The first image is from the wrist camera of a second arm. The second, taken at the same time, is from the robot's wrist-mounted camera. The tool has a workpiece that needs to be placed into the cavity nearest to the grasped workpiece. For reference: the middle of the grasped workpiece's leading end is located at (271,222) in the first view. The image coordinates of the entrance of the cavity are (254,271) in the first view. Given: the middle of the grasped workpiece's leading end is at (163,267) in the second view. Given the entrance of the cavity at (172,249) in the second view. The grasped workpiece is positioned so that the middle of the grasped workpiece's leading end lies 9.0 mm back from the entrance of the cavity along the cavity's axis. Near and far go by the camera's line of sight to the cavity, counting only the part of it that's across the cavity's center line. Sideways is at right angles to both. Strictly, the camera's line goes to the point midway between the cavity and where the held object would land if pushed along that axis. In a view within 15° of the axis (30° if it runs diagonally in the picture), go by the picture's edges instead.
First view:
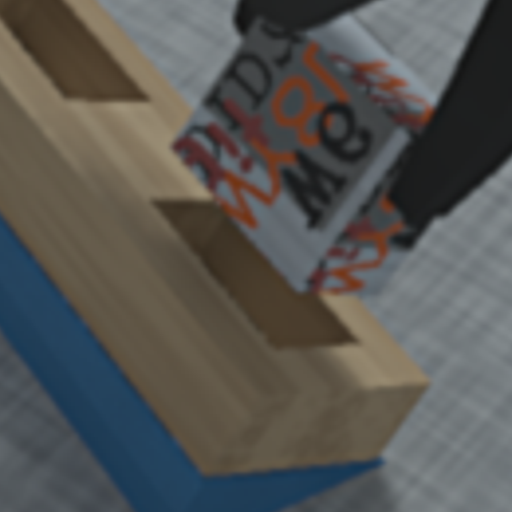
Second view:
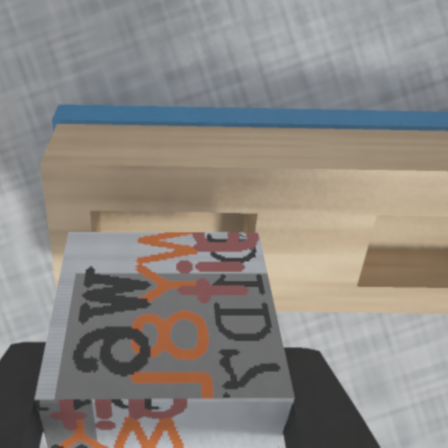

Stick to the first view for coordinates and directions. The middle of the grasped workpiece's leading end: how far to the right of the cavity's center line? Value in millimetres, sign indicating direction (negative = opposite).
-1.4
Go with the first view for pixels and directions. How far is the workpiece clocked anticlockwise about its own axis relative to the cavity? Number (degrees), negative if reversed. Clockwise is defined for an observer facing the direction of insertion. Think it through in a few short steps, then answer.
Across its leading end, its midline runs from (208,153) to (337,295)
Matched to the cavity, that would run from (208,153) to (337,295)
So it's rolled about 0°
Answer: 0
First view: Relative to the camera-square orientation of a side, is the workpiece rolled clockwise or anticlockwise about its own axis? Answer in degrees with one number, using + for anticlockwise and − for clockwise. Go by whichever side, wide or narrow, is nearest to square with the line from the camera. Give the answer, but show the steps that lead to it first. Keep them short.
Across its leading end, its midline runs from (208,153) to (337,295)
Square to the camera, that would run from (180,159) to (362,287)
So it's rolled about 32° clockwise
Answer: -32
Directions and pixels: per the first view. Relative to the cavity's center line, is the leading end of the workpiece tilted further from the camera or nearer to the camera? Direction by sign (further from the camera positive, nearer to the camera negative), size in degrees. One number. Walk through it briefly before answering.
Leading end at (271,222)
20 mm back along its center line: (367,87)
If it were straight, that would be at (358,88)
The difference has a component of 7.2 px further from the camera
At about 3.64 px/mm, that's 7.2 / 3.64 = 2.0 mm
Its back end leans asin(2.0 / 20) = 6° that way, so its leading end points nearer to the camera
Answer: -6
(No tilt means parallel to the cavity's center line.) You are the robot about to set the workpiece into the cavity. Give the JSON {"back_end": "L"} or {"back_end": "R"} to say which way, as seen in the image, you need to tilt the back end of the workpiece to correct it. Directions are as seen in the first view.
{"back_end": "L"}
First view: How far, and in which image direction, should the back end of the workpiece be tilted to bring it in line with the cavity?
2° to the left
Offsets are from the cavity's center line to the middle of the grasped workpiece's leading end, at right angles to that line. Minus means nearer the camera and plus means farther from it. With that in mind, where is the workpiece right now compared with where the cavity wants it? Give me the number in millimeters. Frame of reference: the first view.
-4.7 mm
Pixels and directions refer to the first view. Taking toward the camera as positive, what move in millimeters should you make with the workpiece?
-4.7 mm
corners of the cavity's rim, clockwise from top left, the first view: (148,199), (235,198), (362,344), (273,350)
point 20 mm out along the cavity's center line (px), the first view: (338,141)
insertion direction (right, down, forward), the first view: [-0.39, 0.79, 0.47]
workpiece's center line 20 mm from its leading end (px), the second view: (164,413)
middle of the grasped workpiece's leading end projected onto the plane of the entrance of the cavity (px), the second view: (164,226)
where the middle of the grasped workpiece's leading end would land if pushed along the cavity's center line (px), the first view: (233,280)
